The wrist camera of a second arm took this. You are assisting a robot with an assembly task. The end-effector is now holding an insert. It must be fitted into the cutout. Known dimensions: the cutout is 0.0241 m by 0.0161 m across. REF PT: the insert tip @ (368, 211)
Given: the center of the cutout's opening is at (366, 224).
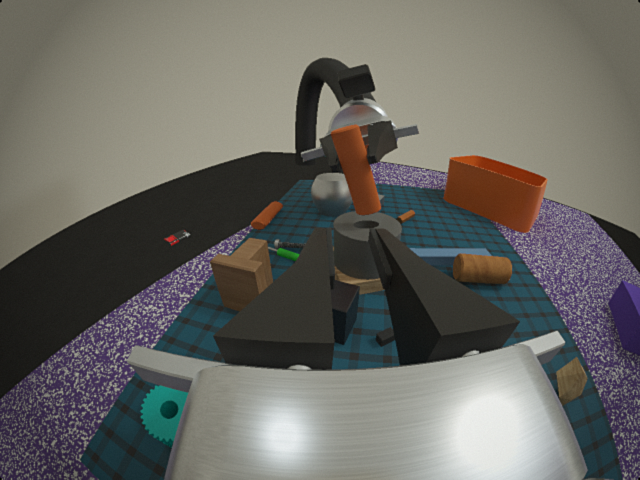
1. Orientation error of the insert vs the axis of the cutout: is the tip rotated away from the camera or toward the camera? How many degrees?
Away, 7°

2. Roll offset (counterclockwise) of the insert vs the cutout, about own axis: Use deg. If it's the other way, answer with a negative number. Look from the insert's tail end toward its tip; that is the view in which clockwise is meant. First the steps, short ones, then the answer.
Across its tip, its midline runs from (358, 213) to (379, 209)
Matched to the cutout, that would run from (358, 215) to (378, 207)
So it's rolled about 23° clockwise
Answer: -23

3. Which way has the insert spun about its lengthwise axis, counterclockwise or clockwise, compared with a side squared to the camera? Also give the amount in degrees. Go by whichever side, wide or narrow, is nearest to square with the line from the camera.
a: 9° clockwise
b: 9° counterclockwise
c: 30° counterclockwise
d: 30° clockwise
a

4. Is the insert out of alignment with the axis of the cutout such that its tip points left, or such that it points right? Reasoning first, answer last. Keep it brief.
Tip at (368, 211)
50 mm back along its center line: (352, 155)
If it were straight, that would be at (372, 152)
The difference has a component of 19.1 px left
At about 1.31 px/mm, that's 19.1 / 1.31 = 14.6 mm
Its tail end leans asin(14.6 / 50) = 17° that way, so its tip points right
Answer: Right

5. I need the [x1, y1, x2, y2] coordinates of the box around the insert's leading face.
[358, 207, 379, 215]

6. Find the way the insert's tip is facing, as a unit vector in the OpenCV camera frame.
[0.33, 0.79, 0.52]

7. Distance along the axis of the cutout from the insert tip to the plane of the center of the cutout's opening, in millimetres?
14.3 mm

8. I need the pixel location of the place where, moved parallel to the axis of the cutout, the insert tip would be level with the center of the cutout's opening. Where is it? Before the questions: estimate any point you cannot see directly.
(367, 226)
